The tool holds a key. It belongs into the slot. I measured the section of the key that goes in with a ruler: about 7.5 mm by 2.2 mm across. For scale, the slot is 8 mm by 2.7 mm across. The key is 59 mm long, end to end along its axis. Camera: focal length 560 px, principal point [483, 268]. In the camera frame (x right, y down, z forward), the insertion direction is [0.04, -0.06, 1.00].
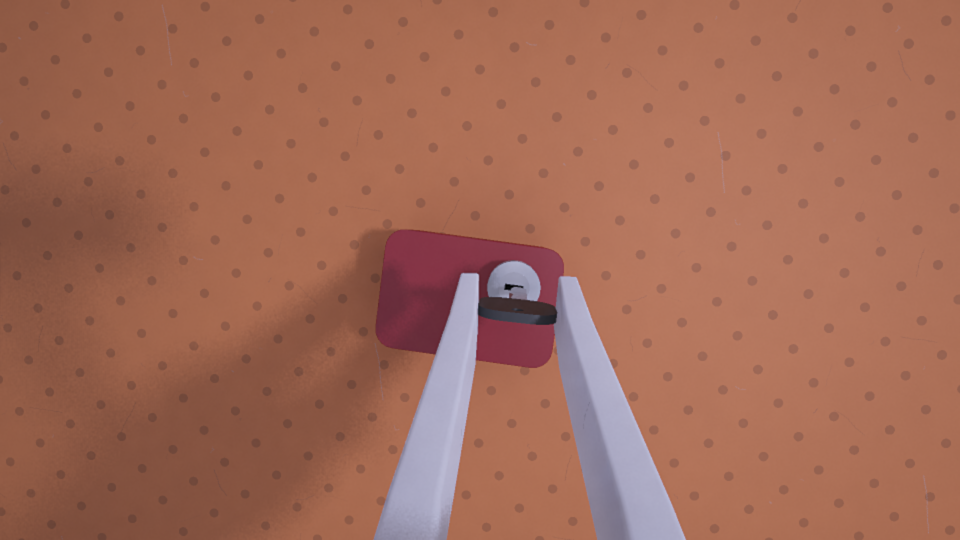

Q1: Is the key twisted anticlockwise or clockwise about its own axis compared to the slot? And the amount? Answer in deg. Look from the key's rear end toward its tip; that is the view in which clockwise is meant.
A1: anticlockwise, 2 deg
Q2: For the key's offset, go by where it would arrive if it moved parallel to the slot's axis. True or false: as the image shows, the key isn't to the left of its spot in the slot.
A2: True
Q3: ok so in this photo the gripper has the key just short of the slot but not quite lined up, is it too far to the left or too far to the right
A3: too far to the right
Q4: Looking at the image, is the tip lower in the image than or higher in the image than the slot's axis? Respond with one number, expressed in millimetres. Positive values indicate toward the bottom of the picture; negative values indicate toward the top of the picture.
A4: +0.6
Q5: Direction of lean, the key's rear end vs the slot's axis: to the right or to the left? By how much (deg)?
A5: left, 1 deg
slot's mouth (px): [513, 287]
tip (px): [517, 289]
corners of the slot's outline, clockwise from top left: [504, 283], [523, 286], [522, 292], [504, 289]
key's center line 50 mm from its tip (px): [517, 312]
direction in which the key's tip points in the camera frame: [0.06, -0.12, 0.99]
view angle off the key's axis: 9 deg
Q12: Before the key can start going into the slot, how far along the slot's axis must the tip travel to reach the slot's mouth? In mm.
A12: Unclear from nearly end-on: about 0 to 23 mm. A look from the side would settle it.
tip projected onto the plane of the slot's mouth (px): [516, 289]
